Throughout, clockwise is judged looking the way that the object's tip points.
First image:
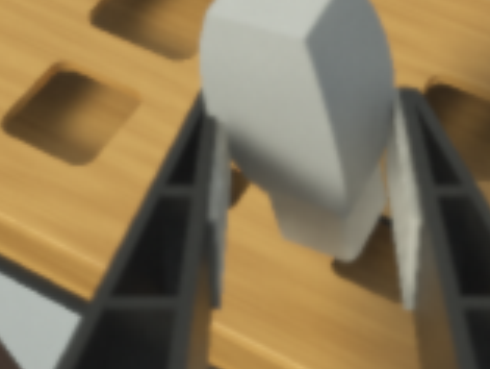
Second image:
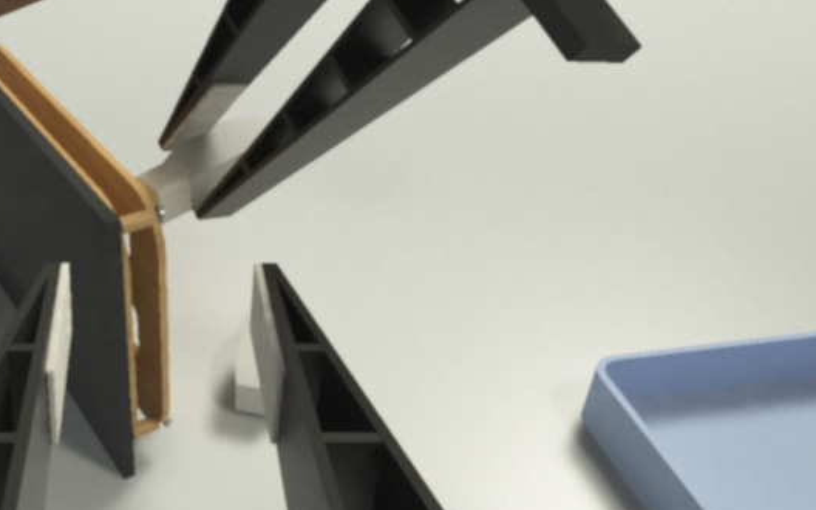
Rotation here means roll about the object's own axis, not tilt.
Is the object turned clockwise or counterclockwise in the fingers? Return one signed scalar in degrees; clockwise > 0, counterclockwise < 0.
28
